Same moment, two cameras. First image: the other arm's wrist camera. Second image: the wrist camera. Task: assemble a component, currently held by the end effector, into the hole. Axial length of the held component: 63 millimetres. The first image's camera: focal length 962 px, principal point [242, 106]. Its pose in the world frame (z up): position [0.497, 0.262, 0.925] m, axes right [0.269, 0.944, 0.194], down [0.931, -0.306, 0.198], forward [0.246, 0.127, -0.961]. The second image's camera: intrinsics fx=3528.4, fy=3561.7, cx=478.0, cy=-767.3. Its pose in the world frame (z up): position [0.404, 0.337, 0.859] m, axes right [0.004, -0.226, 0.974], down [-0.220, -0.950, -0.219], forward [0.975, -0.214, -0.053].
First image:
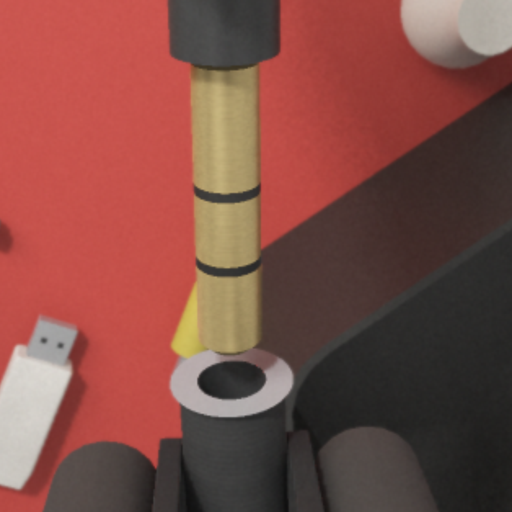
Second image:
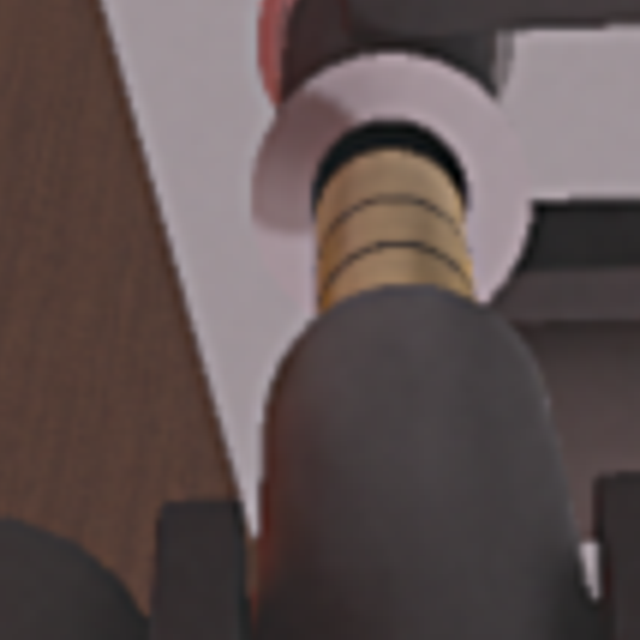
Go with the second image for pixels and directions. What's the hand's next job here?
It's lined up and straight, so slide it straight in.
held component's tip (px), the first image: [230, 343]
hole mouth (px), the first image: [231, 379]
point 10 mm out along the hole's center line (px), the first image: [227, 290]
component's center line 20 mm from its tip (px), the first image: [226, 155]
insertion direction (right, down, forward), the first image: [0.04, 0.95, 0.30]
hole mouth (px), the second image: [390, 196]
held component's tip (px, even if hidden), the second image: [389, 221]
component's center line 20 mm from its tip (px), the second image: [399, 350]
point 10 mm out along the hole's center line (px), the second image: [392, 259]
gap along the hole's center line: 4.1 mm
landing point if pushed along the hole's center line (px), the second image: [388, 197]
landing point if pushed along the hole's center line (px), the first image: [231, 379]
